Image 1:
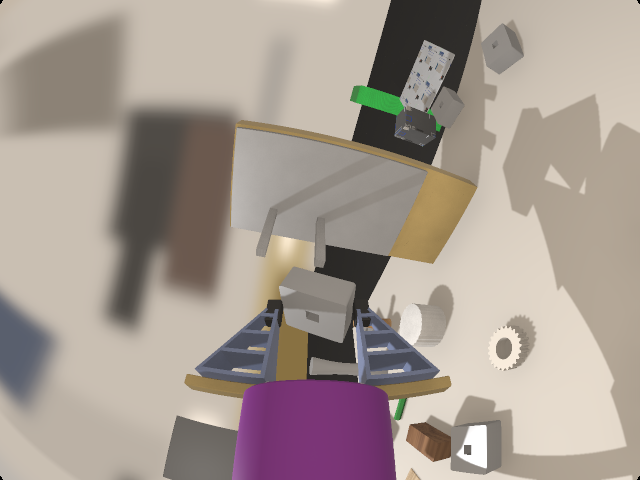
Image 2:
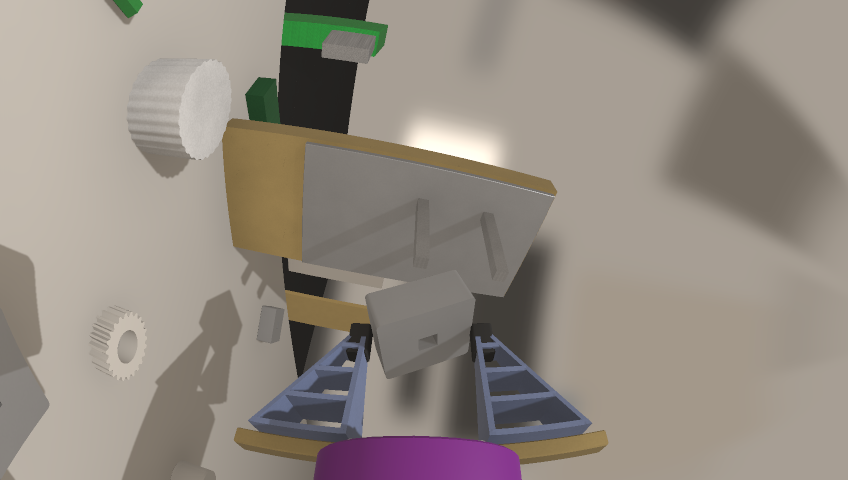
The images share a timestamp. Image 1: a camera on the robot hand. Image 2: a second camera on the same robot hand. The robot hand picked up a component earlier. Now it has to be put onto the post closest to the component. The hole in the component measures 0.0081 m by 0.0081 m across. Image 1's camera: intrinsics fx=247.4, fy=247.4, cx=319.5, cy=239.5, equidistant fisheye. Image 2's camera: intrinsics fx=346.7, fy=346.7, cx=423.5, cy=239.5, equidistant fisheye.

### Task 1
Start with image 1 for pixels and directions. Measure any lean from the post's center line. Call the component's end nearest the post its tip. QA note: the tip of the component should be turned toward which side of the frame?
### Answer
Left
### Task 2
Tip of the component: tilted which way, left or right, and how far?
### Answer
22° to the right
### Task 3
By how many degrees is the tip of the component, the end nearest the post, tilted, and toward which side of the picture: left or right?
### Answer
22° to the right
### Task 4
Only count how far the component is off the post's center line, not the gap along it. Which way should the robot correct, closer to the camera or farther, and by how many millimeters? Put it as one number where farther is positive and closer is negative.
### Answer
+1.3 mm
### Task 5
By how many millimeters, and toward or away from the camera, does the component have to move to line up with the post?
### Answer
1.3 mm away from the camera.
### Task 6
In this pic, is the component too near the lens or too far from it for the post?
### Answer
Too near
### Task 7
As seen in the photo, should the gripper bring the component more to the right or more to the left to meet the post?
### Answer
It should bring it more to the left.
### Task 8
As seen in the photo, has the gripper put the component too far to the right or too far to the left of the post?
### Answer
It has put it too far to the right.
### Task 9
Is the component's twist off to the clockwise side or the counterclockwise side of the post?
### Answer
counterclockwise
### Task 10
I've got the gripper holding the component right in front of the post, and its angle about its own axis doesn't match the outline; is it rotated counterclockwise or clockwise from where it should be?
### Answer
It's rotated 14° counterclockwise from where it should be.
